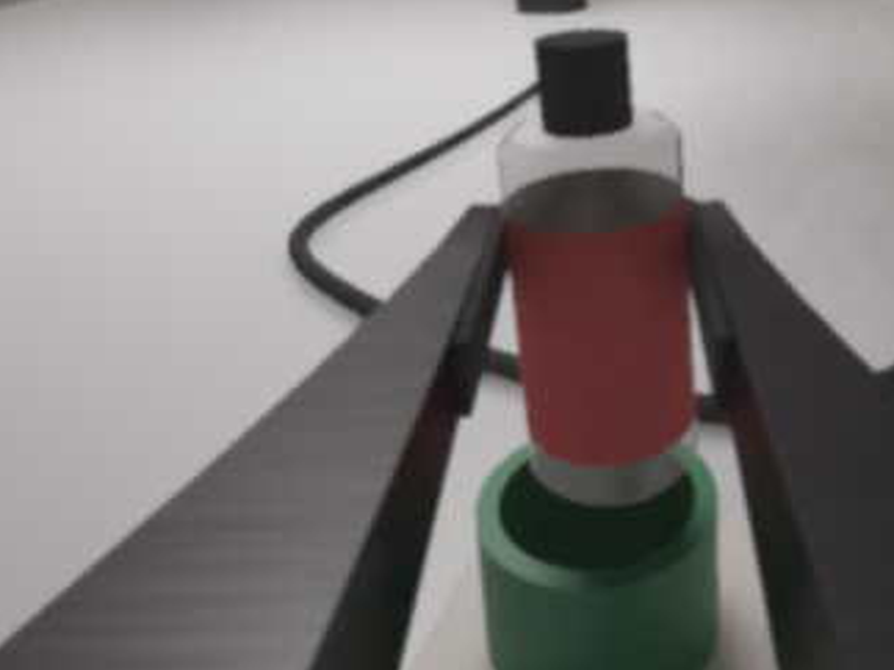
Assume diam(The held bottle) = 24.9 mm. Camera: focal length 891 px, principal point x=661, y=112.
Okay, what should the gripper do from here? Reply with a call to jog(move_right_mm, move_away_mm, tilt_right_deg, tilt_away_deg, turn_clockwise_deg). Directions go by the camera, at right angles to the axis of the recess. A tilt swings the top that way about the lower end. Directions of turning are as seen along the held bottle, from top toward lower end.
jog(-3.0, 4.3, 2, 0, 0)
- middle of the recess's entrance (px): x=597, y=495
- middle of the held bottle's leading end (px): x=615, y=457
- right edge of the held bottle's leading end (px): x=684, y=449
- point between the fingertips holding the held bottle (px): x=598, y=225
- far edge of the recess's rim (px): x=595, y=435
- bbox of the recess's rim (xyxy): [497, 435, 696, 570]
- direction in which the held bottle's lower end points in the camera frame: [0.06, 0.96, 0.27]
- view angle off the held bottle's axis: 53°
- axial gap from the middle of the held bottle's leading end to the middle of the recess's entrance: 9.9 mm
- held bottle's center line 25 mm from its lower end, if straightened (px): x=608, y=305
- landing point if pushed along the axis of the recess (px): x=617, y=513
